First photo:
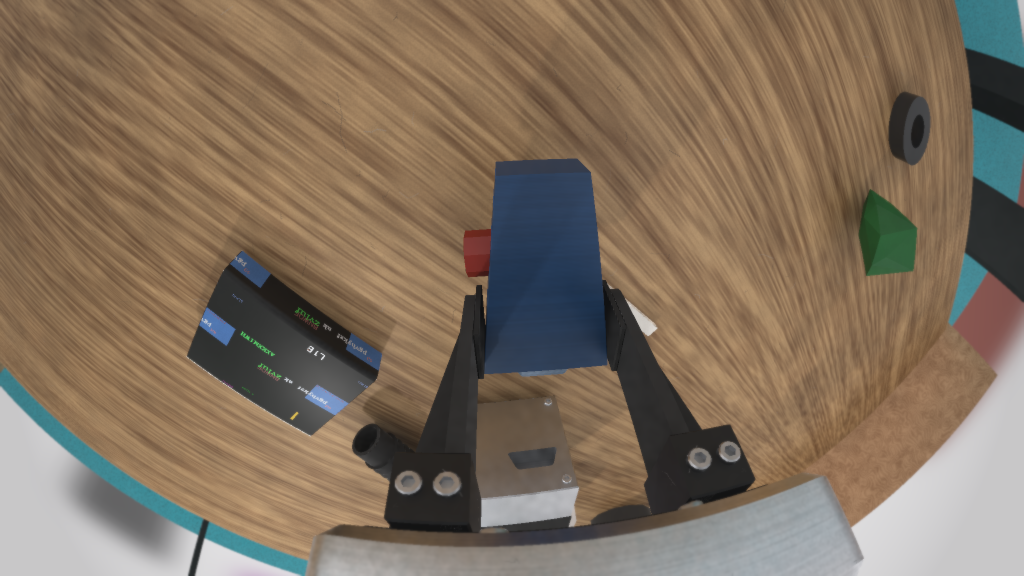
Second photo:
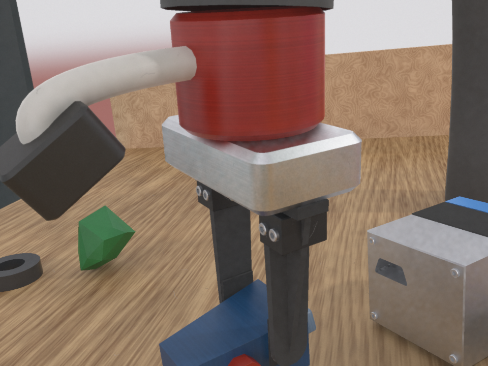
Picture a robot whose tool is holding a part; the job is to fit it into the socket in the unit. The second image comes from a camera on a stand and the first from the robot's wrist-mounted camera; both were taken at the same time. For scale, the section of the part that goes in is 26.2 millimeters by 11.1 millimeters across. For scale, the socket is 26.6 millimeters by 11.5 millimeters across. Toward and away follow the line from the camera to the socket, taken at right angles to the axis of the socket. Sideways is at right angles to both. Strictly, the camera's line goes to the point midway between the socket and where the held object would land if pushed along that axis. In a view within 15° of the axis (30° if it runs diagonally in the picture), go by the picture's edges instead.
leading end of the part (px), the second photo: (301, 311)
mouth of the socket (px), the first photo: (533, 458)
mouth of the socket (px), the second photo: (390, 270)
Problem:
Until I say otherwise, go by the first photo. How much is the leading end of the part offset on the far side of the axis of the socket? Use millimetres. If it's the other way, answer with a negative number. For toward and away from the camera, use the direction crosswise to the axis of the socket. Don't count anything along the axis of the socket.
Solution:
4.3
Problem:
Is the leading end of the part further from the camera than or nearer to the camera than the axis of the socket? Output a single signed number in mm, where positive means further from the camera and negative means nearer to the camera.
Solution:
4.3
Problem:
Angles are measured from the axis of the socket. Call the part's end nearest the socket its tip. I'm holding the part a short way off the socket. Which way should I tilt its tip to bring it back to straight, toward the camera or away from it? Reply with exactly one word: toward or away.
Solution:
away
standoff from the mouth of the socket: 67.8 mm
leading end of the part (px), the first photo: (542, 366)
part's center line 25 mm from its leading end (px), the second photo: (265, 328)
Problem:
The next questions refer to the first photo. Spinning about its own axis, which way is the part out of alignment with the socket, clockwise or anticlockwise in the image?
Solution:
It's out clockwise.
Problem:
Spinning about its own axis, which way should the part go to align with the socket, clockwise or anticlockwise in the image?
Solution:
It should go anticlockwise.
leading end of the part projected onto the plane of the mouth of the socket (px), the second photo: (387, 274)
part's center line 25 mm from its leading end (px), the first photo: (542, 317)
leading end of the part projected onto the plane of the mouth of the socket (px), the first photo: (537, 452)
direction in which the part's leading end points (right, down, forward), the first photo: [0.05, 0.85, 0.52]
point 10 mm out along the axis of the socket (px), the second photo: (378, 275)
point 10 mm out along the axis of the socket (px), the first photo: (534, 449)
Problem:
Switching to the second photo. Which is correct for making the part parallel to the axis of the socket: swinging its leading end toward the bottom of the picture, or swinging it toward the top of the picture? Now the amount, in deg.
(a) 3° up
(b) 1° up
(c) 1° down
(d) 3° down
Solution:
d
